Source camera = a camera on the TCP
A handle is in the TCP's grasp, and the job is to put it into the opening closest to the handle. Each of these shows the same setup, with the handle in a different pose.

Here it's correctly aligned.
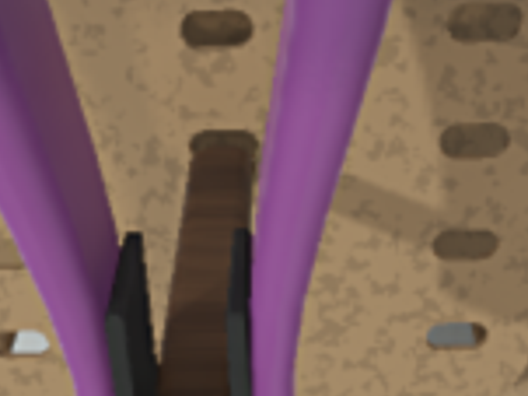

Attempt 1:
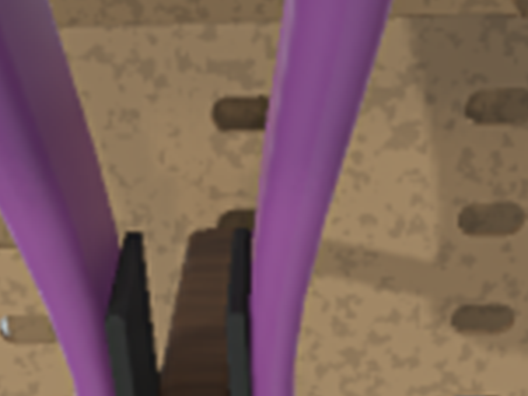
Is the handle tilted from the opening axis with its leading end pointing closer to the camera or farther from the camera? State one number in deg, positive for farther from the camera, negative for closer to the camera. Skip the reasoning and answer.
8
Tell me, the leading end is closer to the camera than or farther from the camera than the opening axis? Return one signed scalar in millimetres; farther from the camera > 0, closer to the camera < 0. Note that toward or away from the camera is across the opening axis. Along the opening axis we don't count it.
2.0
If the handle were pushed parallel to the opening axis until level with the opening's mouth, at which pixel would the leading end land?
(219, 233)
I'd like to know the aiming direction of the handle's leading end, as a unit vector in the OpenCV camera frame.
[0.01, -0.44, 0.90]

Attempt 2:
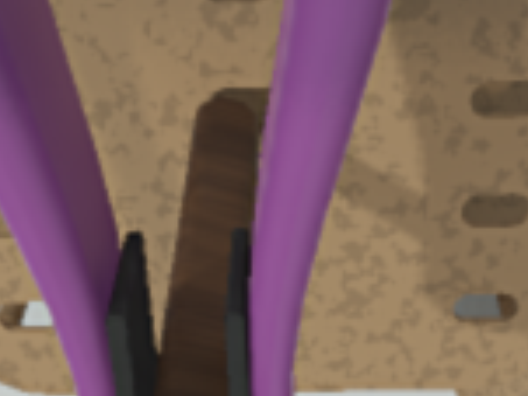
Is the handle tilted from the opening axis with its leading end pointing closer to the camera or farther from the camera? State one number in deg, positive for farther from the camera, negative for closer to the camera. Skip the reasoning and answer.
-7
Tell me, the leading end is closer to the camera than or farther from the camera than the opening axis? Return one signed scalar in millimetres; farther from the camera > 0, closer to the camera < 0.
0.3
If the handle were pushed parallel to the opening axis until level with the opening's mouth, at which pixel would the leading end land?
(230, 106)
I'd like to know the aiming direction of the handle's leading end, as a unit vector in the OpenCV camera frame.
[0.05, -0.72, 0.69]

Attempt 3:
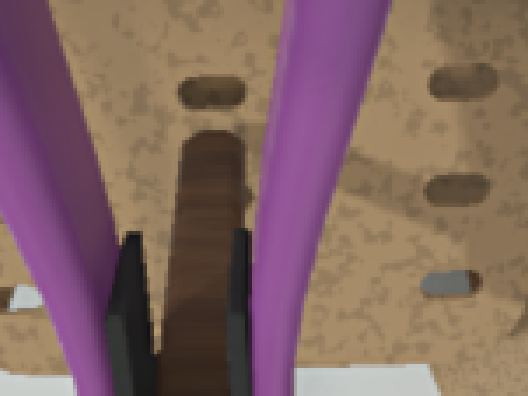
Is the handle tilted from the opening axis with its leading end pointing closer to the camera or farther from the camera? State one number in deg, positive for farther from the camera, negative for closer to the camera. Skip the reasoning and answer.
-2
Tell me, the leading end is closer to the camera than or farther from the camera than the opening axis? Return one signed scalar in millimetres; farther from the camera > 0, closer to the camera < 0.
3.9
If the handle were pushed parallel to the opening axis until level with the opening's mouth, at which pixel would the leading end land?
(216, 117)
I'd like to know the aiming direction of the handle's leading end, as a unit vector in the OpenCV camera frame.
[0.00, -0.66, 0.75]

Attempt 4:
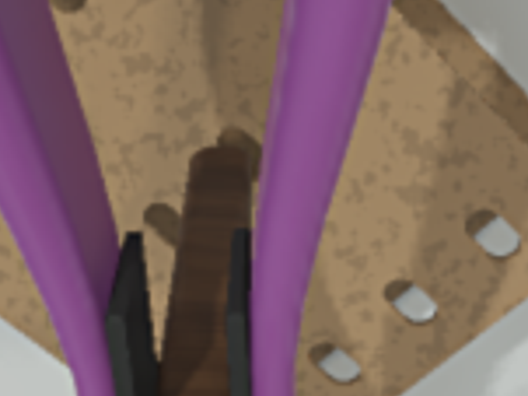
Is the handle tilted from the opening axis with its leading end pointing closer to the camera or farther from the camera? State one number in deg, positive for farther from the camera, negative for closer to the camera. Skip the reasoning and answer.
-1
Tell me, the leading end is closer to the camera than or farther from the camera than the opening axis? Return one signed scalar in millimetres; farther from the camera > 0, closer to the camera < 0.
-2.6
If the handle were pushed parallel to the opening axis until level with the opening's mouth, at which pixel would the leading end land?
(226, 136)
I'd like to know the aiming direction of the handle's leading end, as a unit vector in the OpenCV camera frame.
[0.02, -0.62, 0.78]
